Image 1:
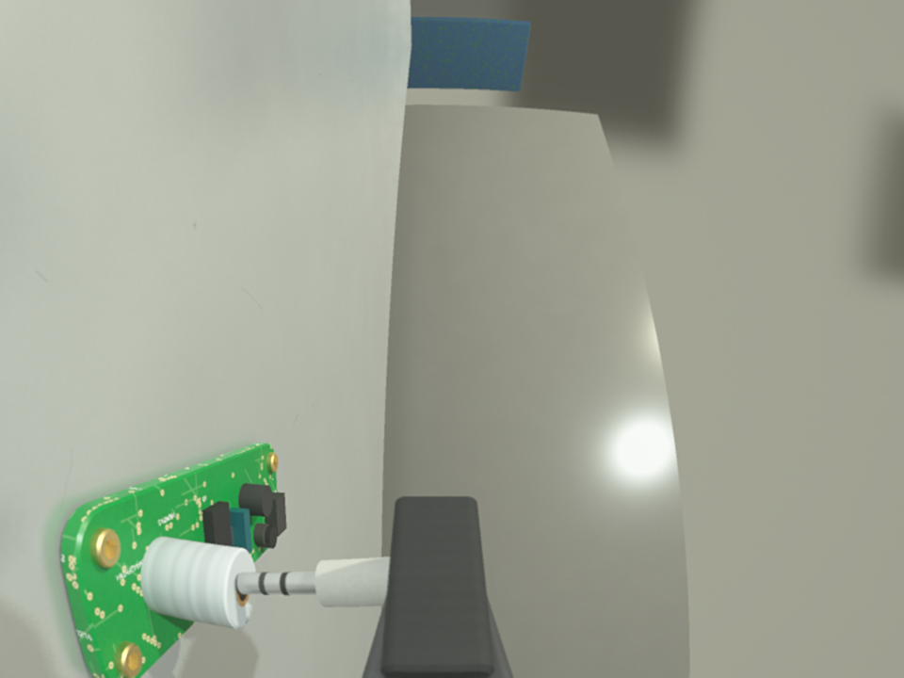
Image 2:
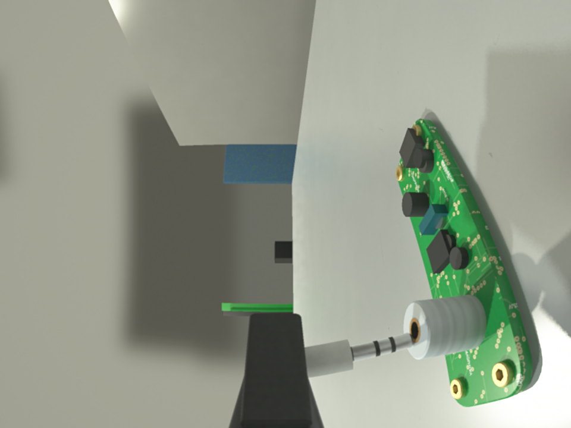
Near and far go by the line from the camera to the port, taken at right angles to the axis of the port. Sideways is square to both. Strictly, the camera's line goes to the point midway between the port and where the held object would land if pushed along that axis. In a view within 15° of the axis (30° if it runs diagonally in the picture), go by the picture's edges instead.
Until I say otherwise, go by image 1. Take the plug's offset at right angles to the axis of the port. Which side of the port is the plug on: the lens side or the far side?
the lens side
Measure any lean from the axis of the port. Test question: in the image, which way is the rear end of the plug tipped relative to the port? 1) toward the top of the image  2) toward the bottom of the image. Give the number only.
1
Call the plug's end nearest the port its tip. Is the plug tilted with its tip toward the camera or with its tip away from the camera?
It's tilted 9° with its tip away from the camera.
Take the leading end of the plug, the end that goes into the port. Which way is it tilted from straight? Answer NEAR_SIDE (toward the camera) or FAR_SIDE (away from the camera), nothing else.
FAR_SIDE
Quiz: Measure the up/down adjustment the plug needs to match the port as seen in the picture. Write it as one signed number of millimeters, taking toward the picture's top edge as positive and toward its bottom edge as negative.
-0.9 mm
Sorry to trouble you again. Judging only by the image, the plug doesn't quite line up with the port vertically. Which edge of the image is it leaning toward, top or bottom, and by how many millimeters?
Top, 0.9 mm
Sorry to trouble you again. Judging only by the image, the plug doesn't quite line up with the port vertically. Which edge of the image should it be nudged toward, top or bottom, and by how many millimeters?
Bottom, 0.9 mm
